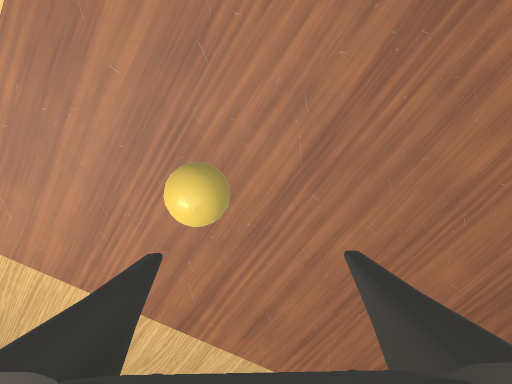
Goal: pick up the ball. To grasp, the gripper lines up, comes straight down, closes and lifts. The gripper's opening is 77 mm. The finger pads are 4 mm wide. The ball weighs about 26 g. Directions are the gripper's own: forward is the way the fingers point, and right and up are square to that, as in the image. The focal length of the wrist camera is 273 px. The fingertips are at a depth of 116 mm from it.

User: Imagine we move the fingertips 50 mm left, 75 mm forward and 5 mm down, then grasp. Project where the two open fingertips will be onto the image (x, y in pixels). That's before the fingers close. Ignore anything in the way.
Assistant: (122, 194) and (235, 193)

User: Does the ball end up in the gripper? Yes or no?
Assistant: Yes

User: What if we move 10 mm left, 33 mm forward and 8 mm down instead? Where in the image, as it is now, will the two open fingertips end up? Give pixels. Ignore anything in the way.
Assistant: (165, 231) and (305, 229)

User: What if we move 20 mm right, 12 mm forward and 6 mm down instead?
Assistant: (213, 250) and (375, 248)

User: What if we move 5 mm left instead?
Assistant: (149, 256) and (331, 253)

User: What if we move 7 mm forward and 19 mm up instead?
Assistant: (161, 209) and (344, 207)
